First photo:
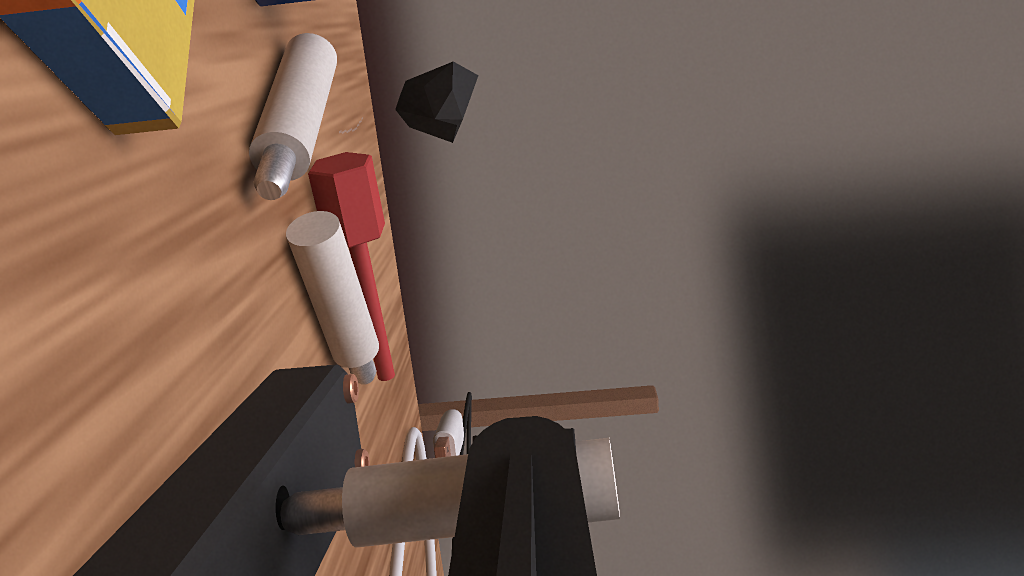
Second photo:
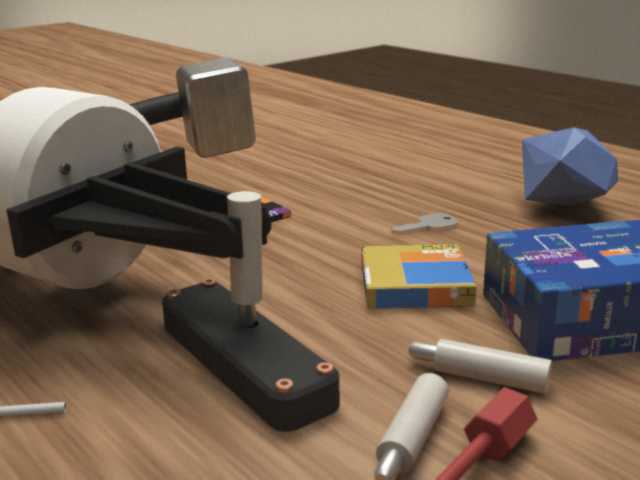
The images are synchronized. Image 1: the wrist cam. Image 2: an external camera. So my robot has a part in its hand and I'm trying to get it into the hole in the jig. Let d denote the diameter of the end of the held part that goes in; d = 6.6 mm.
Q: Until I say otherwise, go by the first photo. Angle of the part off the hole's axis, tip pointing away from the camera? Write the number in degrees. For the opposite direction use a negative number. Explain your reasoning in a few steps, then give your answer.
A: If it were straight, the part would be seen about 71° from end-on
It's seen about 68° from end-on
Its rear end leans 71 - 68 = 3° toward the camera, so its tip points away from the camera
So: 3

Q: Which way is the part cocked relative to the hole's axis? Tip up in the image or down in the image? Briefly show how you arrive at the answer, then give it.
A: Tip at [286, 514]
50 mm back along its center line: [604, 479]
If it were straight, that would be at [605, 492]
The difference has a component of 13.0 px up in the image
At about 6.78 px/mm, that's 13.0 / 6.78 = 1.9 mm
Its rear end leans asin(1.9 / 50) = 2° that way, so its tip points down in the image
So: Down
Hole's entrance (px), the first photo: [283, 507]
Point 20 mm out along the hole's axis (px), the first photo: [409, 498]
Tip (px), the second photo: [247, 324]
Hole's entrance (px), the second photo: [250, 323]
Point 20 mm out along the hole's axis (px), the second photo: [247, 277]
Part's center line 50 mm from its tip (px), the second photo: [244, 200]
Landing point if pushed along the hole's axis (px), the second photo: [247, 324]
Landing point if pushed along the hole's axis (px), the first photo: [284, 515]
